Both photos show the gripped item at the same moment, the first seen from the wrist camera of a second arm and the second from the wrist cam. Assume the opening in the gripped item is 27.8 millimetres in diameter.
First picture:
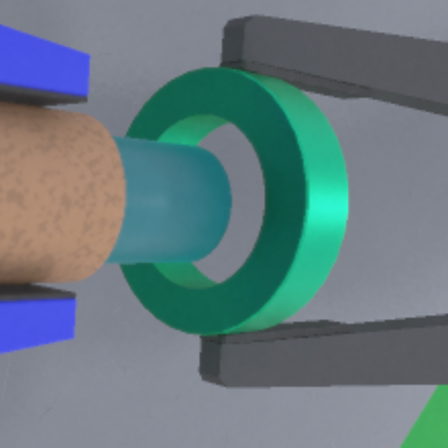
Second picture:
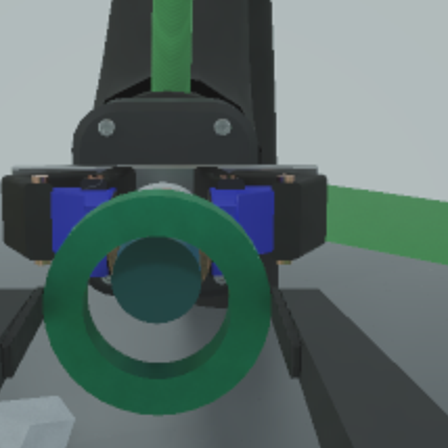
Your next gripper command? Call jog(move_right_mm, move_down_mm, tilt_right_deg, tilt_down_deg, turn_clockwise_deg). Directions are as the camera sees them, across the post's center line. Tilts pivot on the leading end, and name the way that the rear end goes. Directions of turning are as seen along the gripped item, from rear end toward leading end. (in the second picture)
jog(-0.4, -2.2, 0, 0, 0)
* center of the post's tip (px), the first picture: [186, 204]
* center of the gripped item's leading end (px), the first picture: [195, 202]
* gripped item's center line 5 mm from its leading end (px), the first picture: [216, 203]
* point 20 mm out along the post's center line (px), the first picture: [268, 208]
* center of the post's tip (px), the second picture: [156, 280]
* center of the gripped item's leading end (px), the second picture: [158, 296]
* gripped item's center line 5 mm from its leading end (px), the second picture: [157, 302]
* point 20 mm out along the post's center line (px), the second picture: [153, 307]
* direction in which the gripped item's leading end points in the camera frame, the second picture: [-0.01, -0.24, 0.97]
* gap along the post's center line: 4.2 mm
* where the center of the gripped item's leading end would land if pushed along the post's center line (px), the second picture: [158, 290]
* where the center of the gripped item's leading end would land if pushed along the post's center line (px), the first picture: [176, 201]
